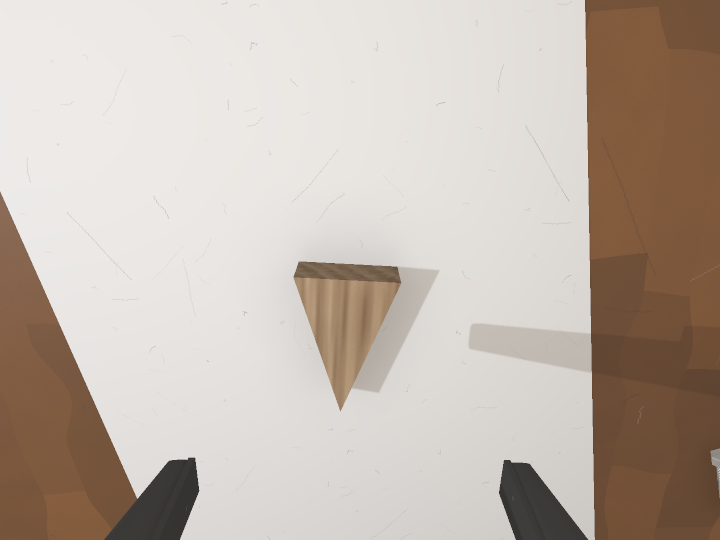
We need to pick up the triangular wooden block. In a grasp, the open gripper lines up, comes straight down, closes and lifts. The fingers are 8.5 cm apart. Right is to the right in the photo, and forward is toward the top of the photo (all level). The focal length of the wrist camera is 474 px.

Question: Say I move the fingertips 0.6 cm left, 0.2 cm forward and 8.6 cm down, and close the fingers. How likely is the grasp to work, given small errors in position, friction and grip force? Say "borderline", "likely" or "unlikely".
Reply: unlikely

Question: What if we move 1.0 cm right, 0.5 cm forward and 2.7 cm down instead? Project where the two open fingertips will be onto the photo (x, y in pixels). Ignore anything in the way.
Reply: [253, 402] and [510, 404]

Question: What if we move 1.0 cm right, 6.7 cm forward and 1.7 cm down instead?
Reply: [224, 226] and [543, 231]
